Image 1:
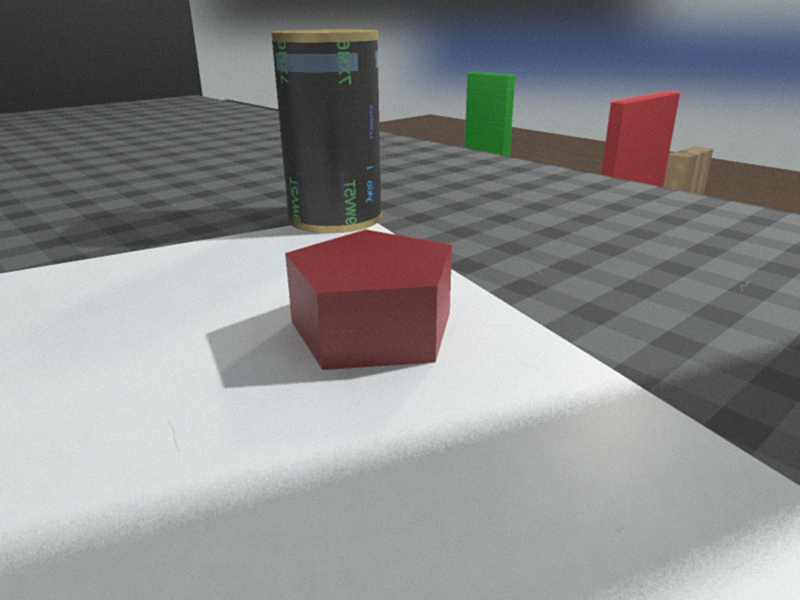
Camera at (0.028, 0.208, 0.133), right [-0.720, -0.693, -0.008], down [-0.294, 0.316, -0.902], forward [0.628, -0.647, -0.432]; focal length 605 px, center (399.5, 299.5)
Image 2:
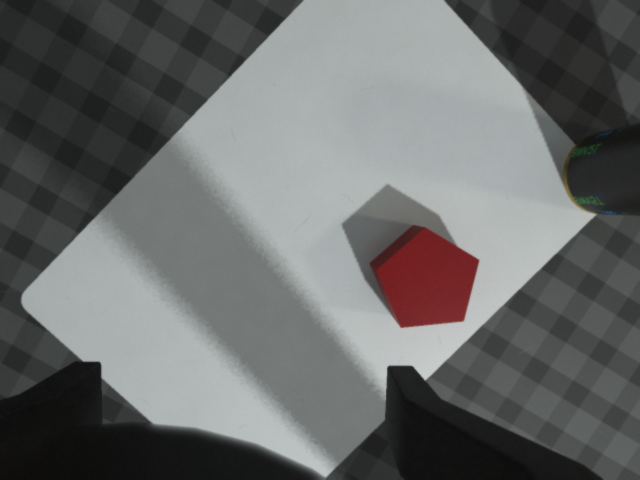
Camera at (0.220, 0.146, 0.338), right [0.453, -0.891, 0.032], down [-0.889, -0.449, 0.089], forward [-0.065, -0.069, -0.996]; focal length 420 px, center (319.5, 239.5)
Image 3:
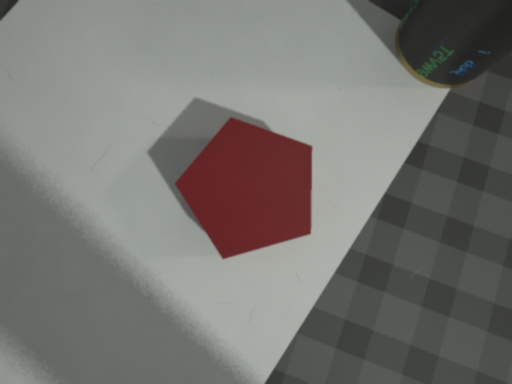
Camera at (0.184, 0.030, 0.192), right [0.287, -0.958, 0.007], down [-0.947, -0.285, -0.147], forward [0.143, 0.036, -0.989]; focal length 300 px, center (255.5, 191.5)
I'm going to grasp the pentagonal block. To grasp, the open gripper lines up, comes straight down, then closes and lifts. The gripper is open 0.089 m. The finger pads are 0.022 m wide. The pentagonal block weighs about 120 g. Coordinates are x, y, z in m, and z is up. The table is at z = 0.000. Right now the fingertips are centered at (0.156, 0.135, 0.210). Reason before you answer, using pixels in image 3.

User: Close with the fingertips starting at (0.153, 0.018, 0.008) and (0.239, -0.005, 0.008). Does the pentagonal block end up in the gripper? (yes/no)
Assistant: Open fingertips: (257, 292) and (332, 167)
Their height above the table: 0.008 m
Way in: clear.
The fingers overlap it by 0.027 m from their tips.
They meet a corner or a slope.
That's too steep for friction to hold.
Answer: no
